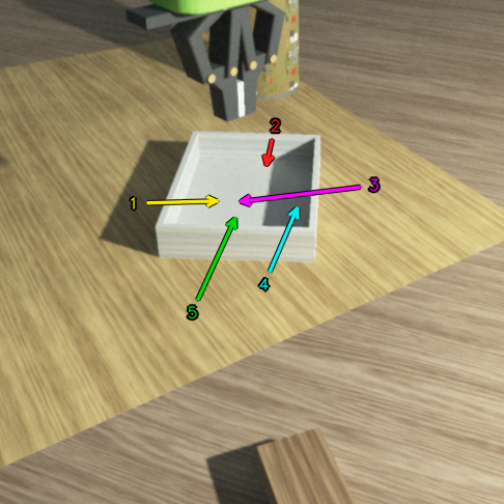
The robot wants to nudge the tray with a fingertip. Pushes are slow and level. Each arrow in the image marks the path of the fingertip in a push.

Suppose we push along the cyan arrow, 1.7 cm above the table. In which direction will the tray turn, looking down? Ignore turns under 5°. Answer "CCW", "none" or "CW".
CCW
